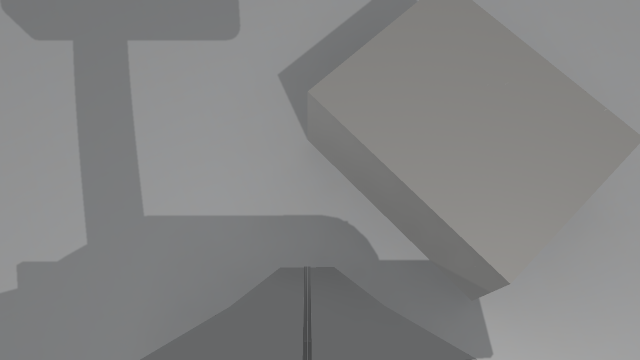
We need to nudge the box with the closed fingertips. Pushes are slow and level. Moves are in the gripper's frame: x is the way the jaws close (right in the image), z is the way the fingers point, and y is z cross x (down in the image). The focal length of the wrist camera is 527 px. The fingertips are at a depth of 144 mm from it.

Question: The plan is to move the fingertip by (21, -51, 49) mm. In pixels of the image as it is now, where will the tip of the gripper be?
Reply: (372, 66)

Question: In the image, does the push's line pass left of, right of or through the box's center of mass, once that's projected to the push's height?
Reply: Left of it

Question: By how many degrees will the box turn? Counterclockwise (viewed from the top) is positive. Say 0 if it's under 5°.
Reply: -24

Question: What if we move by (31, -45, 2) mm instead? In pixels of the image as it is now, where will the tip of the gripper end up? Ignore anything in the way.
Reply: (432, 131)

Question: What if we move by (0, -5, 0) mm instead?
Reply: (307, 275)
